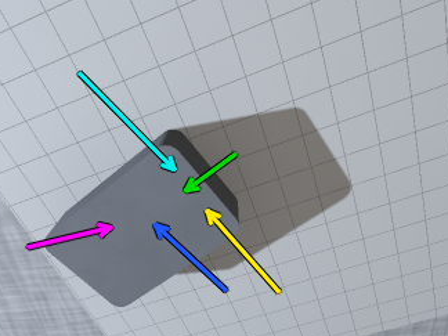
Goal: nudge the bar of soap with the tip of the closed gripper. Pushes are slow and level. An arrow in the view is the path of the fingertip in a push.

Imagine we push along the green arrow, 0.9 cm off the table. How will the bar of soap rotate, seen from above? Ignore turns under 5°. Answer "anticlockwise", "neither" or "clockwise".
neither

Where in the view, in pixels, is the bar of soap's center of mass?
(145, 223)
